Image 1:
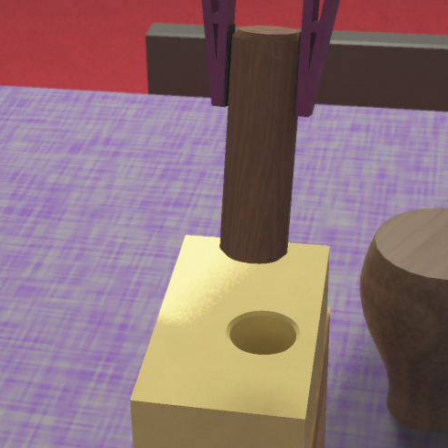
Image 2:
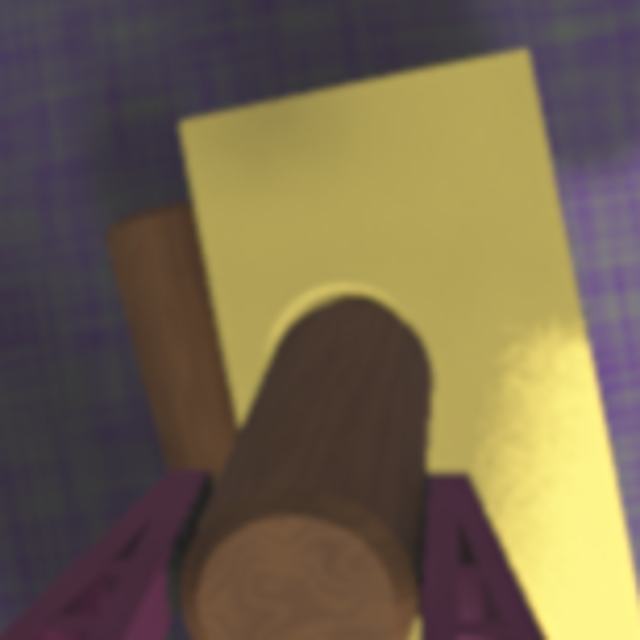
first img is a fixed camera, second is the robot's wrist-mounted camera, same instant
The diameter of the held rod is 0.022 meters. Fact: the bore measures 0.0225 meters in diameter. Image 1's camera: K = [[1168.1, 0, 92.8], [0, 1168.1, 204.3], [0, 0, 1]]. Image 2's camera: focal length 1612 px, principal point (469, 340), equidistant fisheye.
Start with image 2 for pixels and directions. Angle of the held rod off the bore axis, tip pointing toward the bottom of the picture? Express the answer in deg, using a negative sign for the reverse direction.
-15
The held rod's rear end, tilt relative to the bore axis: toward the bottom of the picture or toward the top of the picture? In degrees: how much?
Down, 15 degrees
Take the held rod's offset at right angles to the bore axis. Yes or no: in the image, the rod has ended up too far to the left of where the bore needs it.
No
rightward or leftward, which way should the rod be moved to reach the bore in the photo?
leftward
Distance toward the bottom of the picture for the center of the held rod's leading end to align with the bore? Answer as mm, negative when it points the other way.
-1
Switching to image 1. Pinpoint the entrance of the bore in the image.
(262, 332)
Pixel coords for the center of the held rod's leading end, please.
(252, 254)
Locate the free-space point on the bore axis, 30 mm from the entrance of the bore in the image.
(263, 257)
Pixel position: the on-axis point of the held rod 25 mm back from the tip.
(258, 180)
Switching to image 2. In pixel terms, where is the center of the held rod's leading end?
(351, 376)
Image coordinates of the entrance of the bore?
(345, 365)
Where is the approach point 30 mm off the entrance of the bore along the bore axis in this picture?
(324, 372)
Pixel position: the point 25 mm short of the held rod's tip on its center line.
(337, 436)
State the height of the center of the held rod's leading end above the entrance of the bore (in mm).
30 mm
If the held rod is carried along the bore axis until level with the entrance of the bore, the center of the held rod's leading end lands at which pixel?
(369, 368)
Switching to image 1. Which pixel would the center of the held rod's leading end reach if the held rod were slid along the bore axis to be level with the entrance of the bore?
(252, 328)
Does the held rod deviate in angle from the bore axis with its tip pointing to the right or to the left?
Left
